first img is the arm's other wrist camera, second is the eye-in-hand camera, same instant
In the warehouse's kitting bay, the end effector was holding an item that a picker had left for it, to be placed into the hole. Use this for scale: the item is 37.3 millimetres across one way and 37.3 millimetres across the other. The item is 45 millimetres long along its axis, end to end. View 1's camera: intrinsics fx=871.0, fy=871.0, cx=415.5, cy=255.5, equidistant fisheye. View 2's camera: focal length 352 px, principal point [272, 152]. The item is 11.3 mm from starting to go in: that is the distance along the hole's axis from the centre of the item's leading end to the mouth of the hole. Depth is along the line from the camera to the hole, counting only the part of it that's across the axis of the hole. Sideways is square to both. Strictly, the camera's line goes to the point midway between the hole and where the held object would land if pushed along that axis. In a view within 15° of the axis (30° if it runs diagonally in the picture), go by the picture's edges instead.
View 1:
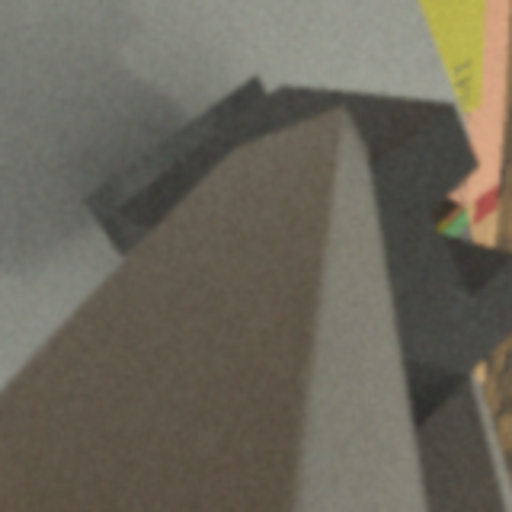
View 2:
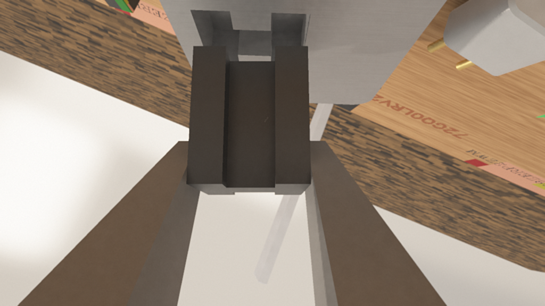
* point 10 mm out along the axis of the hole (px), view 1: [248, 232]
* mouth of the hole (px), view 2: [253, 43]
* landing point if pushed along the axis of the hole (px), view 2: [255, 43]
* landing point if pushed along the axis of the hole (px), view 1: [221, 218]
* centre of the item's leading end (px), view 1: [250, 231]
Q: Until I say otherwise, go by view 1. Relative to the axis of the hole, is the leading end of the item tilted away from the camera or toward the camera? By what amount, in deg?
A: away, 1°
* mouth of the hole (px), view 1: [222, 220]
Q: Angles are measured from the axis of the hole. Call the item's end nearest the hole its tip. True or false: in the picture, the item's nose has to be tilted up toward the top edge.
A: True
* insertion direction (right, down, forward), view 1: [-0.64, -0.25, 0.73]
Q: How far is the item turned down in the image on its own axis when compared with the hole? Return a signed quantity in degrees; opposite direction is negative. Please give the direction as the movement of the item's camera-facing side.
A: 0
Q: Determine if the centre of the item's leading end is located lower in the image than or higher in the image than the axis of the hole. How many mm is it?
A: higher, 0.3 mm
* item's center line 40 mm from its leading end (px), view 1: [389, 284]
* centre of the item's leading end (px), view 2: [253, 70]
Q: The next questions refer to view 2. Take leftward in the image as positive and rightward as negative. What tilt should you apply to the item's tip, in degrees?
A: -2°
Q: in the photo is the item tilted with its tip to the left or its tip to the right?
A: left
